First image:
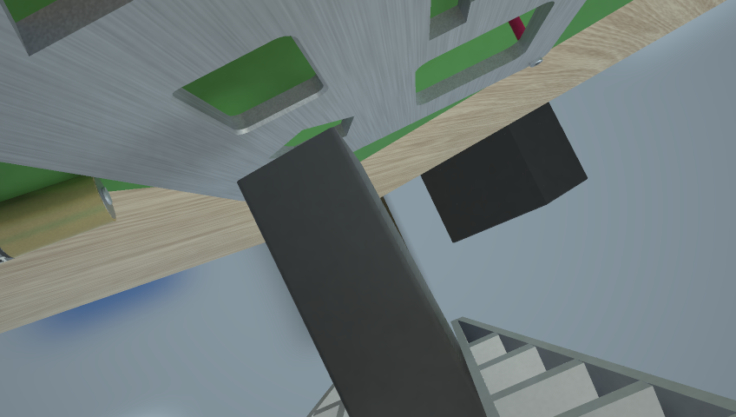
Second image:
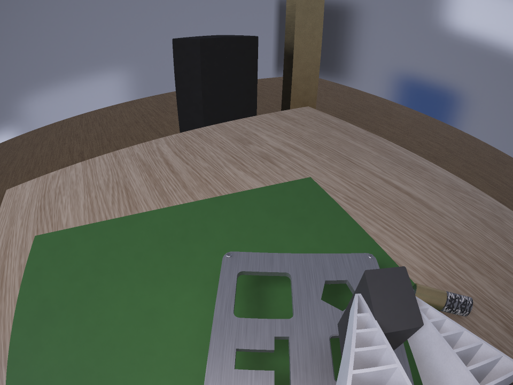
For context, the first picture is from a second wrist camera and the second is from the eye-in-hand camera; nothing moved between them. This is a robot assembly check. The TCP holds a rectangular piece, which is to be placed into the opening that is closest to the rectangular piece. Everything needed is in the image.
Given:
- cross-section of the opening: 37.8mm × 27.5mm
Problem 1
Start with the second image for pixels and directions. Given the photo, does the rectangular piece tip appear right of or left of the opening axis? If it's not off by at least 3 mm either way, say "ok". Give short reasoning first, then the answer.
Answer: Tip at (356, 343), opening at (350, 356)
Gap along the axis ≈ 21.7 mm
Pushed straight in, it lands at (347, 355)
Its miss has a component of 2.9 px left
Scale that way ≈ 1.29 px/mm
Offset = 2.9 / 1.29 = 2.2 mm
Answer: ok
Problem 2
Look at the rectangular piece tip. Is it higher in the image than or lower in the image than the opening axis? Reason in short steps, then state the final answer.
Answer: Tip at (356, 343), opening at (350, 356)
Gap along the axis ≈ 21.7 mm
Pushed straight in, it lands at (347, 355)
Its miss has a component of 1.6 px up in the image
Scale that way ≈ 1.22 px/mm
Offset = 1.6 / 1.22 = 1.3 mm
Answer: Higher
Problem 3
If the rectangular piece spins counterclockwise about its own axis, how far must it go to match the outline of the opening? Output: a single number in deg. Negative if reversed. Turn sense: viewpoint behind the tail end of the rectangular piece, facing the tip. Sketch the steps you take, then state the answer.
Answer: Across its tip, its midline runs from (353, 321) to (360, 366)
Matched to the opening, that would run from (353, 321) to (360, 366)
So it's rolled about 0°
Answer: 0
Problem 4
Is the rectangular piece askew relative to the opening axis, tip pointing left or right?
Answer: Right
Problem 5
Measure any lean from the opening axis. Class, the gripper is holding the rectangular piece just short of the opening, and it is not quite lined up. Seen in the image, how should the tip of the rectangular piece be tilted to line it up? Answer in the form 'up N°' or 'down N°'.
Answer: down 6°
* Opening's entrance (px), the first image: (260, 93)
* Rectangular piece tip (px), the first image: (307, 171)
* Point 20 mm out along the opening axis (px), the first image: (294, 168)
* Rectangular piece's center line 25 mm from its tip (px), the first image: (355, 265)
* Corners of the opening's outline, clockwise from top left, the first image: (168, 97), (289, 34), (327, 91), (240, 135)
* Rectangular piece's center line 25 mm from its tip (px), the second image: (367, 330)
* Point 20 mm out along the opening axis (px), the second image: (359, 346)
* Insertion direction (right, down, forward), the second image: [-0.02, 0.82, 0.57]
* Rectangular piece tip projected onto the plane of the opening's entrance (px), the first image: (270, 91)
